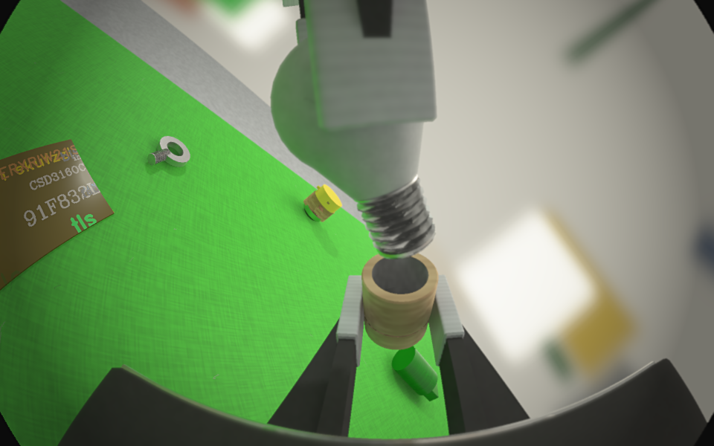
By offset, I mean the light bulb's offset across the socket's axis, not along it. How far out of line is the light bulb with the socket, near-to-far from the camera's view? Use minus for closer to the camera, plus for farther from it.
-5 mm

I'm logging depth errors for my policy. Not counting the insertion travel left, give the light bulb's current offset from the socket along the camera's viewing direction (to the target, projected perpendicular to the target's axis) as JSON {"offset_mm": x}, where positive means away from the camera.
{"offset_mm": -5}

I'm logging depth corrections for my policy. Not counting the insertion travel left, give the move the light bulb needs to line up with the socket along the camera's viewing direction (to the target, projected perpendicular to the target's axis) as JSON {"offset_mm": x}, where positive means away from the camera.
{"offset_mm": 5}

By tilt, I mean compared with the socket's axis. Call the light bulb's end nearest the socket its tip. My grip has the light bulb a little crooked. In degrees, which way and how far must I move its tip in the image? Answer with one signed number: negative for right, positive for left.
21°

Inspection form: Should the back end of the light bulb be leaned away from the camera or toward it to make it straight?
The back end should be leaned 4° toward the camera.

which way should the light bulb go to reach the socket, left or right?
left

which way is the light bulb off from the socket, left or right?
right

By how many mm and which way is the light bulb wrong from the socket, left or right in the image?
1 mm right
